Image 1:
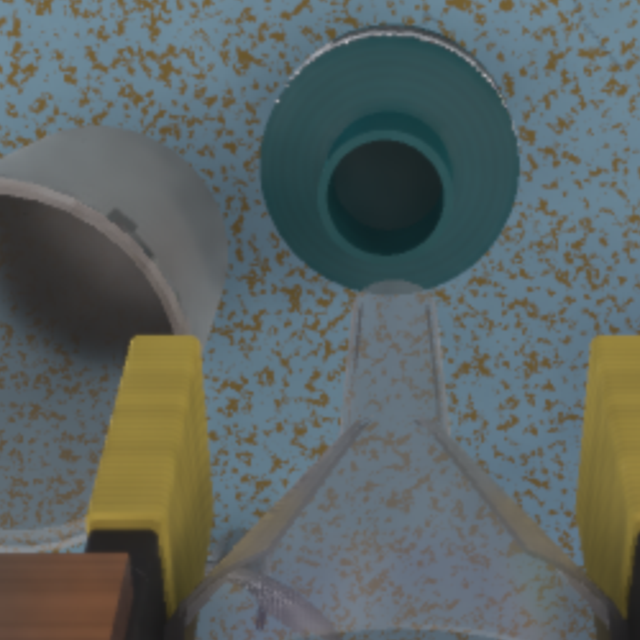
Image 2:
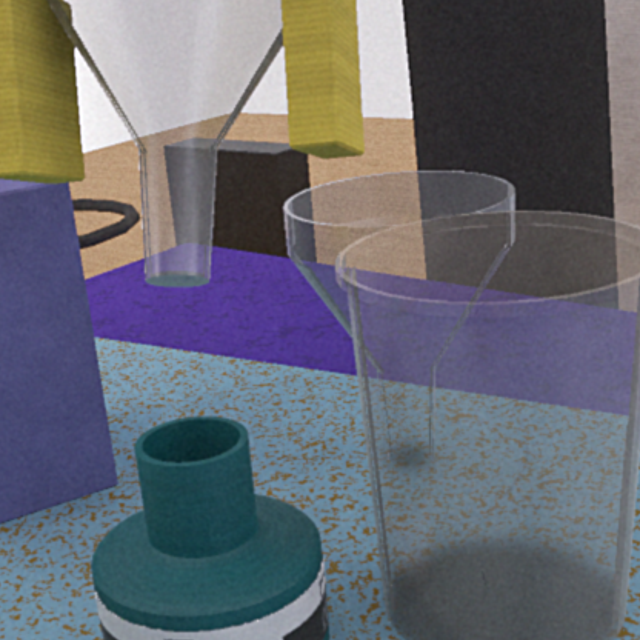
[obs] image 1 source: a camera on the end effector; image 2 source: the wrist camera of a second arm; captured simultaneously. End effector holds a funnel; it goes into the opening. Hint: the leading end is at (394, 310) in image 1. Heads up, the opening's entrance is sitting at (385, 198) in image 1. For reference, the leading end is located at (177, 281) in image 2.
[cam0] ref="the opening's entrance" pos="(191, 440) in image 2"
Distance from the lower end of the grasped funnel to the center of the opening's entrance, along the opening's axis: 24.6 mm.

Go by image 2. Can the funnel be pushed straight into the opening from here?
No. Tilt the funnel's rear end 8 deg left and 28 deg to the near side, pivoting on its leading end. Move the funnel 1 mm left and 9 mm to the near side. Then guide it straight in.
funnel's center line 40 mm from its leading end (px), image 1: (395, 576)
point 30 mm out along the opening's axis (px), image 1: (378, 251)
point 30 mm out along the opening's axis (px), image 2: (167, 265)
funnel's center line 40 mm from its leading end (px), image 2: (178, 47)
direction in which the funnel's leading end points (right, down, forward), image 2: [0.00, 0.99, -0.12]
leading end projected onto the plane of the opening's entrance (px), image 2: (195, 417)
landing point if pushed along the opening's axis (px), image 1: (398, 261)
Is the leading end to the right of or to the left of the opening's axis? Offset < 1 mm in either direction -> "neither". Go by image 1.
right
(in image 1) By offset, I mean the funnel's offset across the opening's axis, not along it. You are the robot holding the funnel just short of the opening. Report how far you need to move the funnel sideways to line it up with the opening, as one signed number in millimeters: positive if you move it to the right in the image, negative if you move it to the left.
-2 mm
